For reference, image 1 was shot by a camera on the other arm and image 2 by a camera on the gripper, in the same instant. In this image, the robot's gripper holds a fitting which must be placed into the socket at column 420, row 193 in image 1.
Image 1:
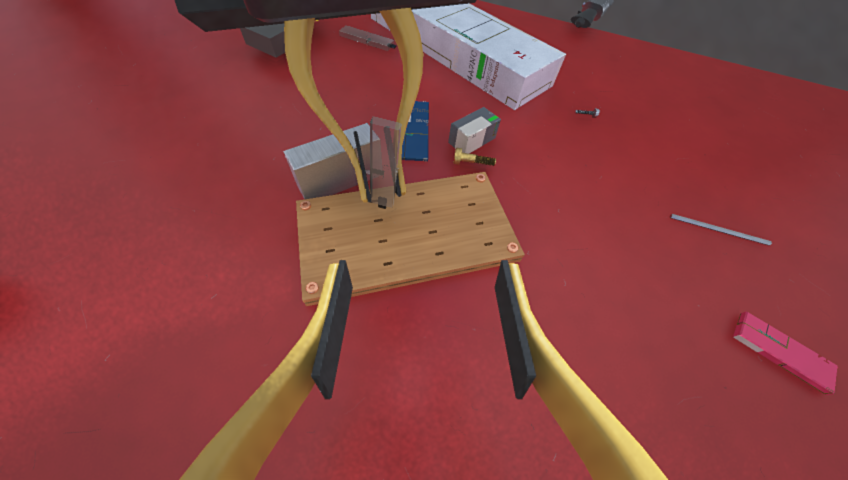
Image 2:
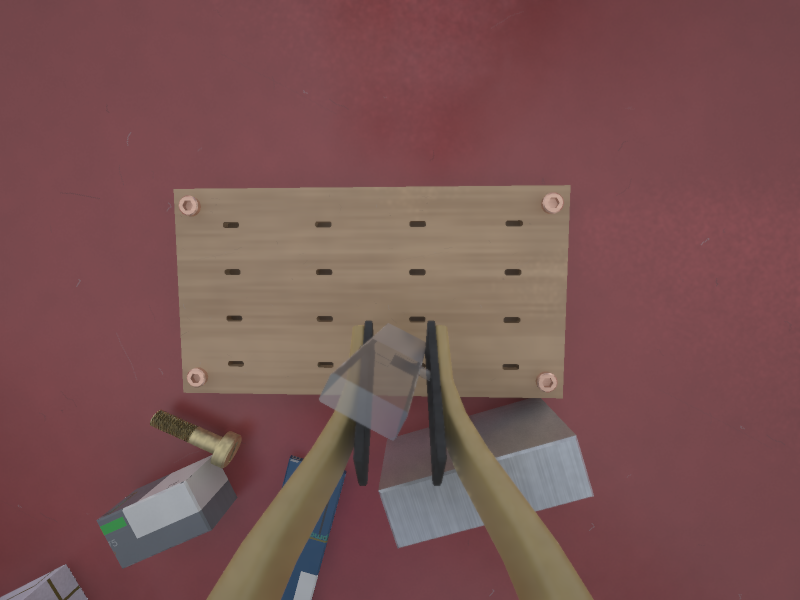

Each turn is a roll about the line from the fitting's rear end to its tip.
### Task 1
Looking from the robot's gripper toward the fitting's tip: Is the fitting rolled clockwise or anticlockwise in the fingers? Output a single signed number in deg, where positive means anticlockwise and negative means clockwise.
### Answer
-26
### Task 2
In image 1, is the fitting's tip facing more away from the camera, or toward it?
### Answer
away
